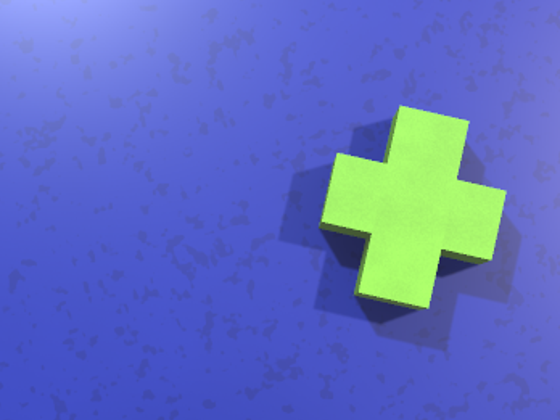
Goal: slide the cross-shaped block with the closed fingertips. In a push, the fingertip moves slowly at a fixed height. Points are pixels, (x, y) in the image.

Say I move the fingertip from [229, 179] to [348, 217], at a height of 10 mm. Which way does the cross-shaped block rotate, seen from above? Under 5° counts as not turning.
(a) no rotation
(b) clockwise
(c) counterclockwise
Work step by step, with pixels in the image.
In the image, it goes mostly right.
The center of mass is at [410, 210].
The push's line passes below the center of mass.
Pushing right, below the center of mass, turns it counterclockwise.
Answer: c
